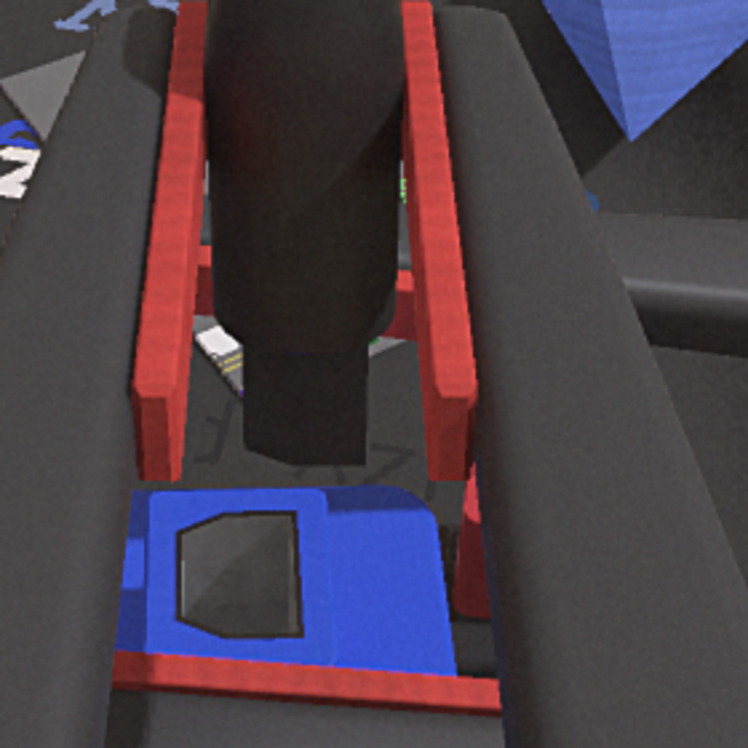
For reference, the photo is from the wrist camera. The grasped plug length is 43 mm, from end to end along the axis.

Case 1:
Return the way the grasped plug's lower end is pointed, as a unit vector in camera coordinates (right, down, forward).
[0.00, 0.86, 0.51]
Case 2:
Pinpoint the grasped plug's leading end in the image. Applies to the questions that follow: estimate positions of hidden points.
(304, 414)
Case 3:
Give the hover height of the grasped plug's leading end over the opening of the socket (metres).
0.0253 m
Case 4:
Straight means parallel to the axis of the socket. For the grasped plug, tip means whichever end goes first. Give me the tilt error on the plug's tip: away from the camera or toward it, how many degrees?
Toward the camera, 6°
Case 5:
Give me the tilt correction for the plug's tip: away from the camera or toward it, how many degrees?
Away from the camera, 6°
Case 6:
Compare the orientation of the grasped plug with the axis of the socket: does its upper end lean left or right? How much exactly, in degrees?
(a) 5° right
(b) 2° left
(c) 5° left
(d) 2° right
b
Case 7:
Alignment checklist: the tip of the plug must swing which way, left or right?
left
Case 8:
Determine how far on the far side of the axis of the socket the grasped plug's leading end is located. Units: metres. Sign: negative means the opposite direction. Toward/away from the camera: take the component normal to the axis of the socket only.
-0.0032
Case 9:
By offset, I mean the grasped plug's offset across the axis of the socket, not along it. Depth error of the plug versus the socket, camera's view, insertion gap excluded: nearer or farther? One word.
nearer
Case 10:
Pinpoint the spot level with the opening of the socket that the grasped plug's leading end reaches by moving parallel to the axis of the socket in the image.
(296, 604)
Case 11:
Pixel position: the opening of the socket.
(238, 573)
